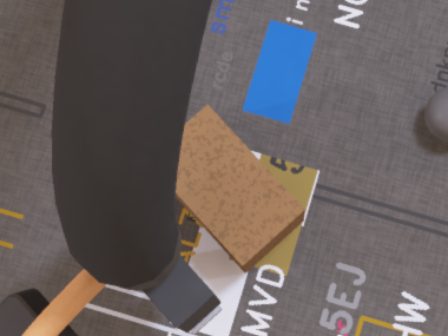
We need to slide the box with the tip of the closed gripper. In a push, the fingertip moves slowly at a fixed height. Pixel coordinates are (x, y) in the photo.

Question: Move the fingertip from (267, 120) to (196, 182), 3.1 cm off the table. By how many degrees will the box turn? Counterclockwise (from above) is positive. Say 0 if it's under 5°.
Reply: 32
